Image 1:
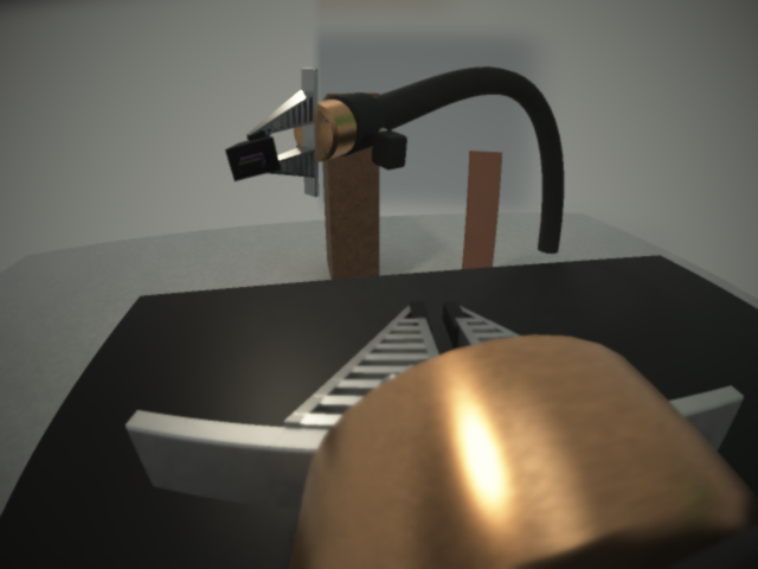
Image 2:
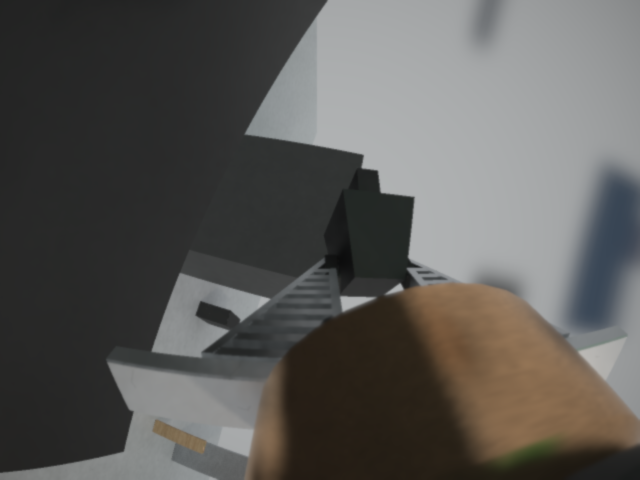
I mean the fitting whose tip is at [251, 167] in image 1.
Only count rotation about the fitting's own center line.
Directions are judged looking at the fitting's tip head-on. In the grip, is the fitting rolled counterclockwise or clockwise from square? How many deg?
counterclockwise, 9°
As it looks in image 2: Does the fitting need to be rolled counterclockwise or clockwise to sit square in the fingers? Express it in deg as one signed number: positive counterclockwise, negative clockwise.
9
